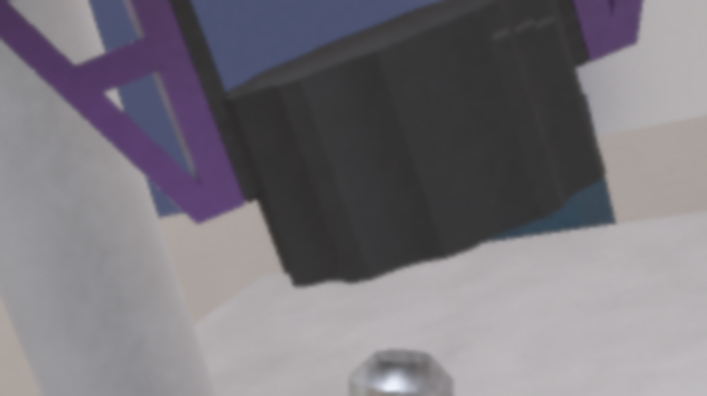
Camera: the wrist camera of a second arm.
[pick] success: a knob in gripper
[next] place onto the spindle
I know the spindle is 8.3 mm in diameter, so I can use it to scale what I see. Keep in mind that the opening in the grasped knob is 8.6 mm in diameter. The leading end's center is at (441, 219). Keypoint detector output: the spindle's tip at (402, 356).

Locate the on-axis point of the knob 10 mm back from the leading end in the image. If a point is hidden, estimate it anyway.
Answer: (399, 97)
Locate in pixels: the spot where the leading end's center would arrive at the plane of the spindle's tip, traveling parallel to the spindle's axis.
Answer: (433, 348)
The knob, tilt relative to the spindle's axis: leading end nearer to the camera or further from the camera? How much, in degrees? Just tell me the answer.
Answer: Further, 5.4°
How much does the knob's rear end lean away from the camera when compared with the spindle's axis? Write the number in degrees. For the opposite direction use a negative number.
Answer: -5.4
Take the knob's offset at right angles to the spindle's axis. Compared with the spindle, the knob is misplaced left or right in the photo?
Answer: Right
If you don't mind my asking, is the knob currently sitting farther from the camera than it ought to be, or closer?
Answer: farther
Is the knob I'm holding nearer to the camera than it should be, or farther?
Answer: It's farther than it should be.
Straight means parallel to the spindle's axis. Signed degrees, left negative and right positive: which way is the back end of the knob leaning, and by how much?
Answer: -21.5°
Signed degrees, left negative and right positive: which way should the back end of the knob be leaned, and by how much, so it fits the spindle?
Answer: +21.5°
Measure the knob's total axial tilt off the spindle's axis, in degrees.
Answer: 22.1°
